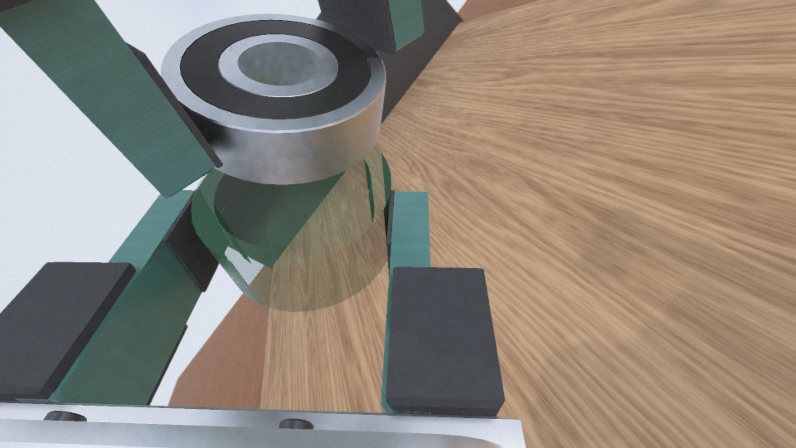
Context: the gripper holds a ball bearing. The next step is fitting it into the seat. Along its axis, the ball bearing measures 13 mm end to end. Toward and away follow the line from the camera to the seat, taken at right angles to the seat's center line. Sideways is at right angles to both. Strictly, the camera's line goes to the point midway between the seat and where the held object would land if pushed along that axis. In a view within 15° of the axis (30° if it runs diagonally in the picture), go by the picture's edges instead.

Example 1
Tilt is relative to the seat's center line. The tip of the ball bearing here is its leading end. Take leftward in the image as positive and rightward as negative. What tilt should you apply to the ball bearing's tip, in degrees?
-8°

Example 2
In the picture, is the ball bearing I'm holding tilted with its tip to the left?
Yes

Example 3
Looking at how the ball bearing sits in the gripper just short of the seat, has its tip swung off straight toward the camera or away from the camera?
Its tip has swung 5° away from the camera.

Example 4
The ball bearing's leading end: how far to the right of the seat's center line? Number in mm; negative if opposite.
4

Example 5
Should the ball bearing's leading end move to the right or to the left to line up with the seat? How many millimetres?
4 mm left

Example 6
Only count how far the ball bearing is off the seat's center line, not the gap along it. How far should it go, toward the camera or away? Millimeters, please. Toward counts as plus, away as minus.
-2 mm

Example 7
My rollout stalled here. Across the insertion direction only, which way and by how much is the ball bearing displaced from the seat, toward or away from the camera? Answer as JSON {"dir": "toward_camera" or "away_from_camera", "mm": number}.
{"dir": "toward_camera", "mm": 2}
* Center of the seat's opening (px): (293, 183)
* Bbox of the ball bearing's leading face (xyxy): [184, 65, 379, 184]
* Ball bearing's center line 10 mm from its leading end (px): (282, 75)
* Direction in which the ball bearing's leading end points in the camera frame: [-0.14, 0.60, 0.79]
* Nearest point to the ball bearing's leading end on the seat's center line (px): (268, 114)
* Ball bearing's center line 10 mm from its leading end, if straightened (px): (274, 74)
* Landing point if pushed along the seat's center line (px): (309, 185)
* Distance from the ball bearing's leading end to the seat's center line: 5 mm
